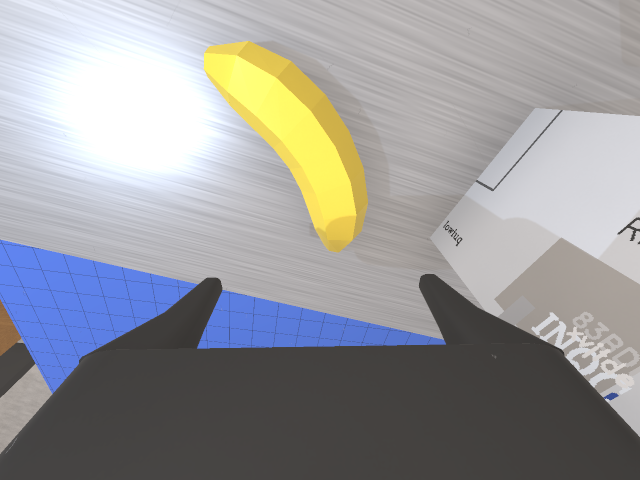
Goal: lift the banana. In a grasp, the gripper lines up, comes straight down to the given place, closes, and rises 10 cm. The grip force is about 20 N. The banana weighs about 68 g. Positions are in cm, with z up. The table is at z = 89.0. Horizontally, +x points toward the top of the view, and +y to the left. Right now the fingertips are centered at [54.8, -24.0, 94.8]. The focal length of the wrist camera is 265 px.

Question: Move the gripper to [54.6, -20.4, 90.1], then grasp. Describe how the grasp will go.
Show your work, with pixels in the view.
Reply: Open fingertips: [187, 236] and [332, 234]
Their height above the table: 1.1 cm
Way in: a finger hits the banana at [341, 239].
Answer: A finger hits the banana on the way in.

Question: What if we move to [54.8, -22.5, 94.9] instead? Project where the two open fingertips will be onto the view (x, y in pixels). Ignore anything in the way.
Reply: [186, 285] and [386, 282]
